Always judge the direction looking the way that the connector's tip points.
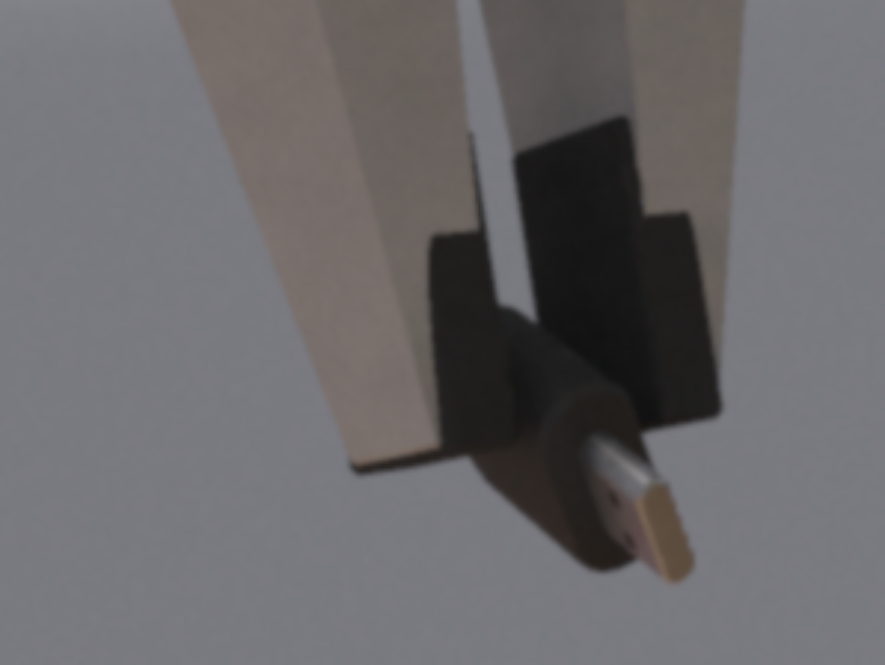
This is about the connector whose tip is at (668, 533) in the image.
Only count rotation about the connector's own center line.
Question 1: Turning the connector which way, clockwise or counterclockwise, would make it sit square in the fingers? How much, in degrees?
Counterclockwise, 29°

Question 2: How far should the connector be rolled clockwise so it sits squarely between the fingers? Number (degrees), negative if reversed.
-29
